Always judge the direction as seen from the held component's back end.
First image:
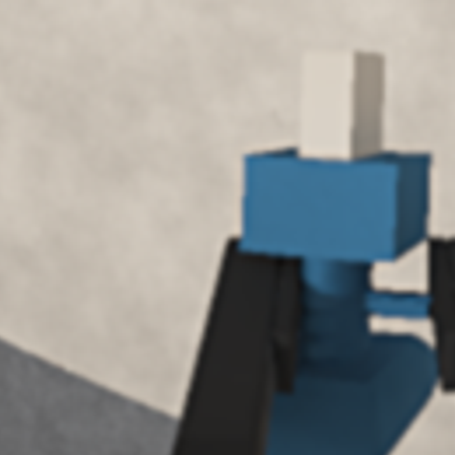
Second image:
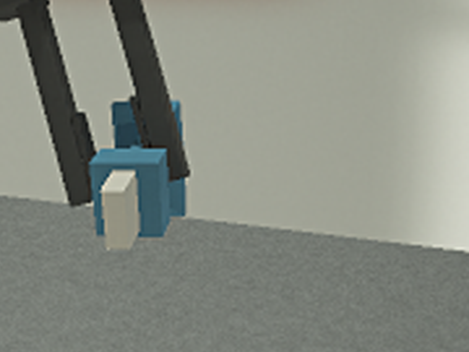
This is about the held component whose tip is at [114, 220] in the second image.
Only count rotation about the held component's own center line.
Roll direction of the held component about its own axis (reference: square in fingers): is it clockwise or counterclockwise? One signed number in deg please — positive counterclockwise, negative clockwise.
15

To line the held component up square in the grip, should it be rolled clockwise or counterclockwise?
Clockwise
